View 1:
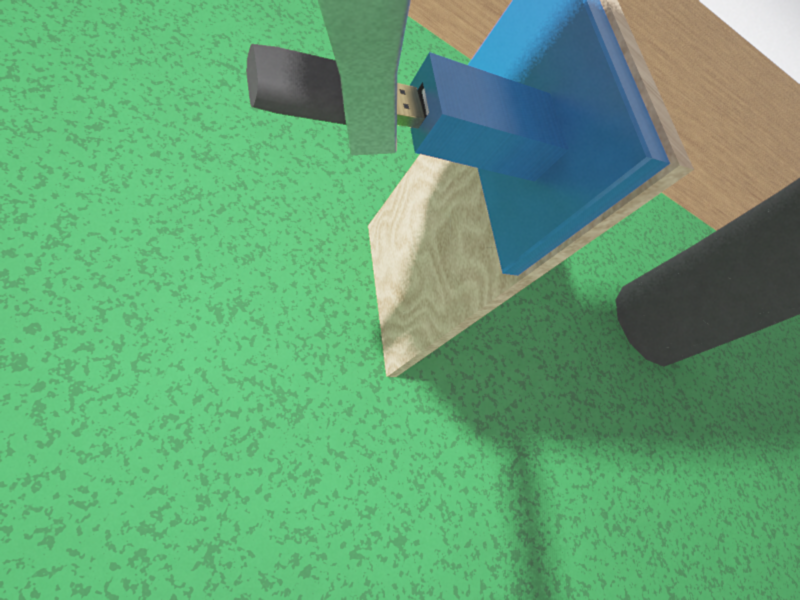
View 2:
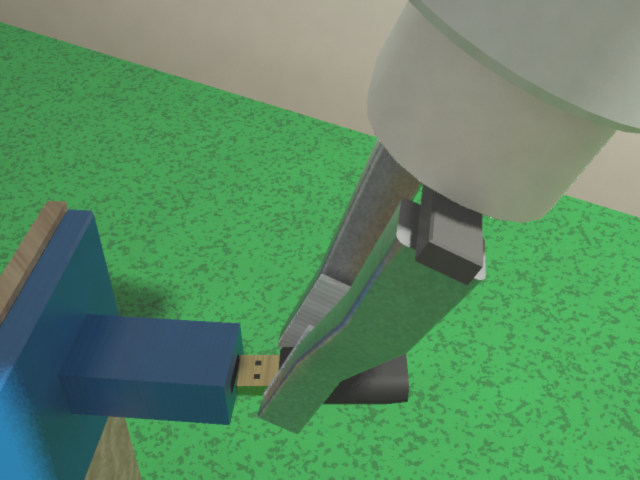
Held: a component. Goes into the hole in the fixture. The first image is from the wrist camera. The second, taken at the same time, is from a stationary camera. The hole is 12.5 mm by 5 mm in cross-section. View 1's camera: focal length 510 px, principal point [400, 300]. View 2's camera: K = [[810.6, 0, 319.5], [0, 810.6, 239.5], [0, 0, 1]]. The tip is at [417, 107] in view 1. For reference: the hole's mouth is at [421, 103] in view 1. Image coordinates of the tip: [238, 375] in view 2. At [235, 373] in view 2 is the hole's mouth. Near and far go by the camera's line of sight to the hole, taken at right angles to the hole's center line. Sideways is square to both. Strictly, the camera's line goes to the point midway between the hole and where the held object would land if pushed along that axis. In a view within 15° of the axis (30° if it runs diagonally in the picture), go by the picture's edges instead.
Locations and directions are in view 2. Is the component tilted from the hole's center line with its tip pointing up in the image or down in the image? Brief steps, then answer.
Tip at [238, 375]
30 mm back along its center line: [342, 375]
If it were straight, that would be at [341, 382]
The difference has a component of 6.9 px up in the image
At about 3.53 px/mm, that's 6.9 / 3.53 = 2.0 mm
Its tail end leans asin(2.0 / 30) = 4° that way, so its tip points down in the image
Final answer: down
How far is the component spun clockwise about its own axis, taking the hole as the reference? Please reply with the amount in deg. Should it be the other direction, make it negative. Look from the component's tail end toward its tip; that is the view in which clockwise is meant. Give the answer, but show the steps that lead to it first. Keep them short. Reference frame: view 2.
Across its tip, its midline runs from [236, 390] to [240, 360]
Matched to the hole, that would run from [236, 391] to [240, 359]
So it's rolled about 1° clockwise
Final answer: 1
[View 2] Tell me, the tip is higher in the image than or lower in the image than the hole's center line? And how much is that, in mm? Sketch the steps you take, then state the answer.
Tip at [238, 375], hole at [235, 373]
Gap along the axis ≈ 0.7 mm
Pushed straight in, it lands at [236, 375]
Its miss has a component of 1.5 px down in the image
Scale that way ≈ 3.52 px/mm
Offset = 1.5 / 3.52 = 0.4 mm
Final answer: 0.4 mm lower
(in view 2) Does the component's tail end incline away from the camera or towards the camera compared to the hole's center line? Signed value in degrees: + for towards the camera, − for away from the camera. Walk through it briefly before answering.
If it were straight, the component would be seen about 79° from end-on
It's seen about 83° from end-on
Its tail end leans 83 - 79 = 4° away from the camera, so its tip points towards the camera
Final answer: -4
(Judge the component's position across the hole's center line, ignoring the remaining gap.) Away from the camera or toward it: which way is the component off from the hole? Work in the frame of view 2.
away
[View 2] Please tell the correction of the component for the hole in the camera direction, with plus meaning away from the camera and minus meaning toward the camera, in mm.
-1.6 mm
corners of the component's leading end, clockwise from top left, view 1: [417, 86], [425, 118], [418, 129], [410, 97]
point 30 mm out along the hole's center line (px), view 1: [325, 75]
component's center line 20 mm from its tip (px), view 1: [355, 95]
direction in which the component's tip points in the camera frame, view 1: [0.88, -0.01, 0.48]
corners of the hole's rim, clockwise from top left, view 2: [238, 351], [239, 363], [231, 395], [230, 384]
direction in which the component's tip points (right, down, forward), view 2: [-1.00, 0.00, 0.02]
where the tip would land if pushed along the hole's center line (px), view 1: [419, 108]
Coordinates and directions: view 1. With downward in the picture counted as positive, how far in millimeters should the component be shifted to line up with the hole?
-1.6 mm
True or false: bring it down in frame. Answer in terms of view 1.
False
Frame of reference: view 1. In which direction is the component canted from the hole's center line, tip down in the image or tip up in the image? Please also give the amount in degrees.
4° up
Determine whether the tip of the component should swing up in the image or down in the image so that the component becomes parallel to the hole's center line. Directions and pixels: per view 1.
down
